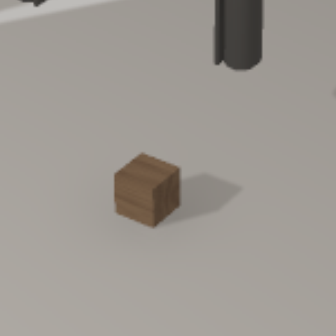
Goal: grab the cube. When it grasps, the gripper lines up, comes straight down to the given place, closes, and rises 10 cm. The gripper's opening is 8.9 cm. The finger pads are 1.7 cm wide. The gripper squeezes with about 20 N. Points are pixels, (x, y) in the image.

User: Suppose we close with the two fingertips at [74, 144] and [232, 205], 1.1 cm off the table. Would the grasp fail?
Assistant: No.
